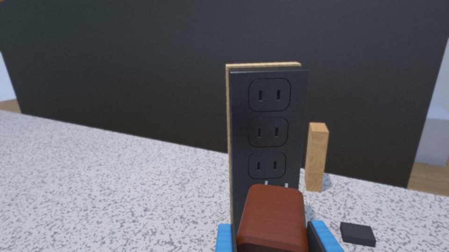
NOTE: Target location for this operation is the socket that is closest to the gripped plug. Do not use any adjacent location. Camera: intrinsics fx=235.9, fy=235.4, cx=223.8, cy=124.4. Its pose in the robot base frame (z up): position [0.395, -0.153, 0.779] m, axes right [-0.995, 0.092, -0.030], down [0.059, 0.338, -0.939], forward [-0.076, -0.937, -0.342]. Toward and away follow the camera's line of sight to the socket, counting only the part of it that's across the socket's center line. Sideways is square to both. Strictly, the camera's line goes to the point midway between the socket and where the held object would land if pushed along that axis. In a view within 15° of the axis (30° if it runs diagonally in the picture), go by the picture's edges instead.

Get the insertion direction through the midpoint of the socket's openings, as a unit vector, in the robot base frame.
[-0.06, -1.00, 0.00]
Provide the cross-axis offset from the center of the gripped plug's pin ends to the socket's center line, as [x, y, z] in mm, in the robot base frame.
[0.0, 0.0, -2.3]
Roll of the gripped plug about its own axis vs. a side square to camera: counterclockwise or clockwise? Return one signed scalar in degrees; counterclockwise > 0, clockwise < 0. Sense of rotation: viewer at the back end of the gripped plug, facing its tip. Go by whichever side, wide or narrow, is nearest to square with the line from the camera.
1
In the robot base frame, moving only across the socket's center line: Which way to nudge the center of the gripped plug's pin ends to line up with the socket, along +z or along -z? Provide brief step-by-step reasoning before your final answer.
Move right ≈ -0.8 mm, along [-0.93, 0.06, 0.35]
Move to the far side ≈ 2.2 mm, along [-0.35, 0.02, -0.94]
z: -0.8 × 0.35 + 2.2 × -0.94 = -2.3 mm
Final answer: -z
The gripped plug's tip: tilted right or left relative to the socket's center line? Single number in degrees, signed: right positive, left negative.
15
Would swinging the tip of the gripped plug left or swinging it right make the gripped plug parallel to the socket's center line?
left
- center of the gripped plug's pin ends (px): (276, 185)
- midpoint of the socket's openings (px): (267, 165)
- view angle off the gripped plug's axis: 34°
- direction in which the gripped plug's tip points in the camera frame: [0.25, -0.34, 0.91]
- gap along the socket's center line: 30.2 mm
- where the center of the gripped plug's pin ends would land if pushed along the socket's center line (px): (267, 163)
